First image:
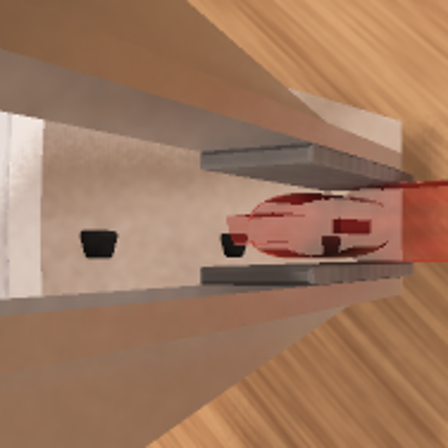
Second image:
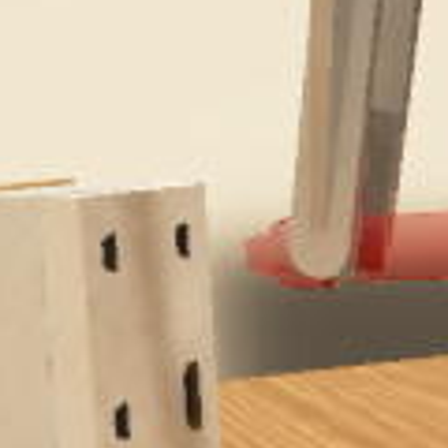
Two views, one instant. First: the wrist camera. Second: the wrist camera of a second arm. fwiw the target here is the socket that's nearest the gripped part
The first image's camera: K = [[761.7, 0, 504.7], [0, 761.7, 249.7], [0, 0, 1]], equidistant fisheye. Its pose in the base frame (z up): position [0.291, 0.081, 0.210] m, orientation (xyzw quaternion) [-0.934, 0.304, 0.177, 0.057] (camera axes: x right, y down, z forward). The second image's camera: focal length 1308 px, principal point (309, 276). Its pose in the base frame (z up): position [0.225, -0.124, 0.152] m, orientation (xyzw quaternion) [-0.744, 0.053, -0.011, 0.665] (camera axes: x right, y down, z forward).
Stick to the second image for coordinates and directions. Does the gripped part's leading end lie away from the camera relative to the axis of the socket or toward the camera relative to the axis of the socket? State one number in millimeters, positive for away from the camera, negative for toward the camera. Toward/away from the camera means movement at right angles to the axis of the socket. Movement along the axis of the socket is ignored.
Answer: 1.4
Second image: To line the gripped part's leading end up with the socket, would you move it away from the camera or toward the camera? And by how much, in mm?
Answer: 1.4 mm toward
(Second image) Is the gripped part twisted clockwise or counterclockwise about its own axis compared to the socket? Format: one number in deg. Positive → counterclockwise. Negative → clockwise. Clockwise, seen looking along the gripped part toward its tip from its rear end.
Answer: 0
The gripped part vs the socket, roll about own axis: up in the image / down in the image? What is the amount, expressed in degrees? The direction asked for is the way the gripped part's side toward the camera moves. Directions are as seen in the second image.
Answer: 0°
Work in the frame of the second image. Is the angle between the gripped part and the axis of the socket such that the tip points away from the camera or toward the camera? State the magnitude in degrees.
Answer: 0°
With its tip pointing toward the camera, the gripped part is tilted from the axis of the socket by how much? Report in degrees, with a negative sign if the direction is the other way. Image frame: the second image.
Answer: 0
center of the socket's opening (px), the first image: (99, 244)
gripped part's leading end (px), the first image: (243, 230)
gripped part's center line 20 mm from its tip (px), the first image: (361, 224)
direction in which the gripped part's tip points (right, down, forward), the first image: [-0.92, 0.02, 0.40]
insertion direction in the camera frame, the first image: [-0.93, 0.01, 0.37]
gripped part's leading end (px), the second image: (250, 253)
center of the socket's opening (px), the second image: (109, 253)
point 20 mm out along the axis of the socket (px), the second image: (190, 253)
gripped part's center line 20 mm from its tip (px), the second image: (343, 249)
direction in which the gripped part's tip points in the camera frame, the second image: [-0.87, 0.03, 0.50]
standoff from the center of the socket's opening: 32.9 mm
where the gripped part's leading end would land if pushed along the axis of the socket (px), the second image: (114, 253)
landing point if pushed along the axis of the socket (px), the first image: (99, 236)
